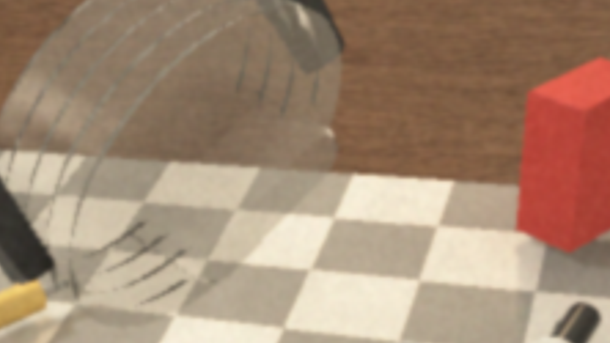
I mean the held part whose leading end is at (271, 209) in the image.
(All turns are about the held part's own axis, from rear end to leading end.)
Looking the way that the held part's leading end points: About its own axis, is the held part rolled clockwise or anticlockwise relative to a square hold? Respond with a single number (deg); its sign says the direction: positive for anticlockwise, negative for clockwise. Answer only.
-11.5

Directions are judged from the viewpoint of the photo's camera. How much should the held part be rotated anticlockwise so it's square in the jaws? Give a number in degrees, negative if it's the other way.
-11.5

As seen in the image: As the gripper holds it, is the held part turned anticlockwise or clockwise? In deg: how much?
anticlockwise, 11.5°
